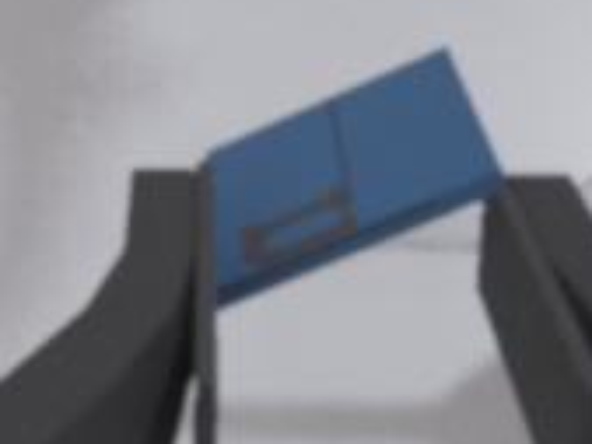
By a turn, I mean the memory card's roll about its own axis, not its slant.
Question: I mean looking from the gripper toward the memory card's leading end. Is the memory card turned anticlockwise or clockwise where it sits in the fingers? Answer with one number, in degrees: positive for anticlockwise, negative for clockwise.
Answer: 26
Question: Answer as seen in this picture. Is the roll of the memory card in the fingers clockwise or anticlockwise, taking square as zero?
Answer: anticlockwise
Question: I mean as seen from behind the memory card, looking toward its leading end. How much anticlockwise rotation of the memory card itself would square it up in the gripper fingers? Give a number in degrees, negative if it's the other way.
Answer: -26
